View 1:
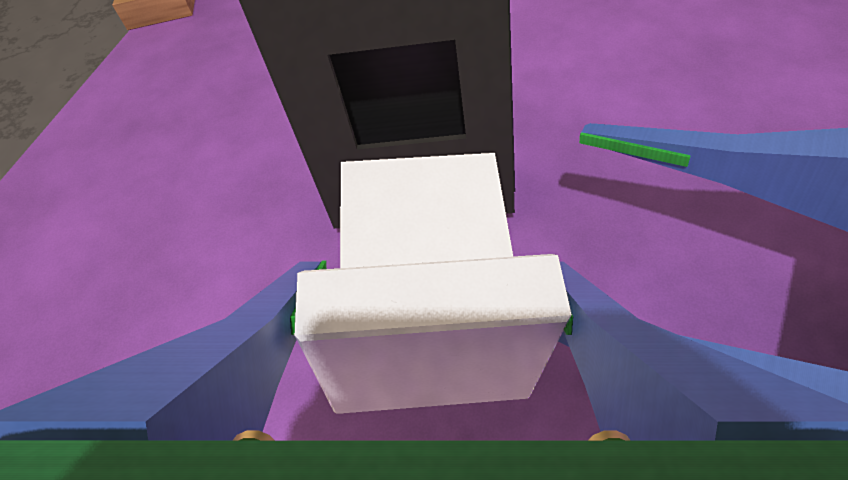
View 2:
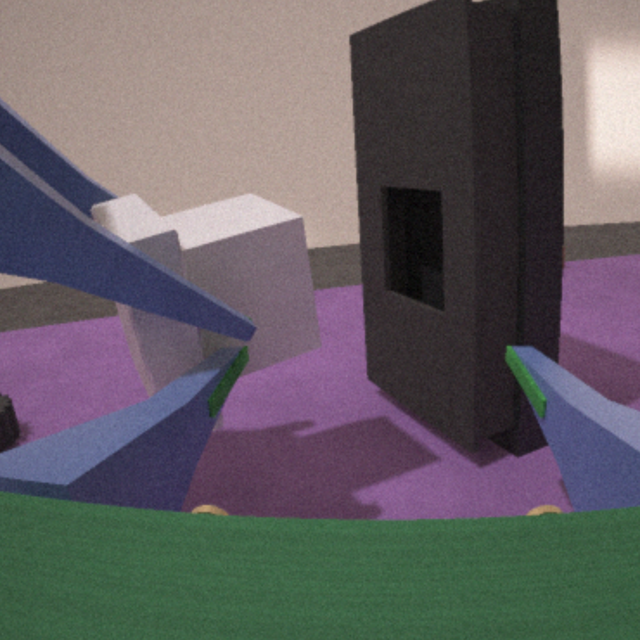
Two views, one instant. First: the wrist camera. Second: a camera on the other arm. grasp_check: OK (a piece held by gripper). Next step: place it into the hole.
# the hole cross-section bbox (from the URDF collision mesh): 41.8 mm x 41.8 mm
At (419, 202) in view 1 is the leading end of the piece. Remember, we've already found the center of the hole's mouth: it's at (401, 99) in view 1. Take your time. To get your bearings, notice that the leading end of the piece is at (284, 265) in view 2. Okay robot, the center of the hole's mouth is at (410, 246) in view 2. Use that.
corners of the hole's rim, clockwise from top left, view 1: (327, 54), (455, 39), (466, 138), (356, 149)
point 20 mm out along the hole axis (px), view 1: (399, 138)
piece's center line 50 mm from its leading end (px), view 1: (433, 367)
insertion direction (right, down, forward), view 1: [0.00, -0.78, 0.63]
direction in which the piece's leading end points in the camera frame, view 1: [-0.08, -0.84, 0.53]
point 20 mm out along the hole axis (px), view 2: (360, 253)
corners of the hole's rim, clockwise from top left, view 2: (380, 185), (441, 191), (444, 315), (385, 291)
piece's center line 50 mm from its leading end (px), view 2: (129, 315)
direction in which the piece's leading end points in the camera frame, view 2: [0.84, -0.31, 0.44]
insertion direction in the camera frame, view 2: [0.88, -0.17, 0.43]
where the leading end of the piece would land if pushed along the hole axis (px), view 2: (420, 246)
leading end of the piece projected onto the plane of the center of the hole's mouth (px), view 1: (420, 95)

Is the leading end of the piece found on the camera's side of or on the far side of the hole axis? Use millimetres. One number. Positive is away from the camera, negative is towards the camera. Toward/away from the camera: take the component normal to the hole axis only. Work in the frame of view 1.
-2.2

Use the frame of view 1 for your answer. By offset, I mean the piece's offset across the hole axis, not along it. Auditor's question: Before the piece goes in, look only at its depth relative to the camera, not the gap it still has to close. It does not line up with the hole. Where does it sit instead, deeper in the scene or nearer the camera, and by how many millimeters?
Nearer the camera, 2.2 mm

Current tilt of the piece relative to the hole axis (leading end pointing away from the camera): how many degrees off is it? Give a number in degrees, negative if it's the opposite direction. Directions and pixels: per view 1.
-7

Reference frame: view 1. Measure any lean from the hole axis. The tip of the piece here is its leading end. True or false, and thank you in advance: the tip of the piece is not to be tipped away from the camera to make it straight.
False

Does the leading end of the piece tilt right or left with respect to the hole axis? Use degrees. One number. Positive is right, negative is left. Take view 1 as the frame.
-5

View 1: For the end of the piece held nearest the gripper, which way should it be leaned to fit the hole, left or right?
left

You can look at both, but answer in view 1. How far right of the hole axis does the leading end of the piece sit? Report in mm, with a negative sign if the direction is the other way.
6.7

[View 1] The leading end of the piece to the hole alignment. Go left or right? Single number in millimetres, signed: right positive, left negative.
-6.7

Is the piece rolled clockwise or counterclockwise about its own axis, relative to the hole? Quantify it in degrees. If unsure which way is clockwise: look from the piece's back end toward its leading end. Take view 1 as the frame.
clockwise, 8°

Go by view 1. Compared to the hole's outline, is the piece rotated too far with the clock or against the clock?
with
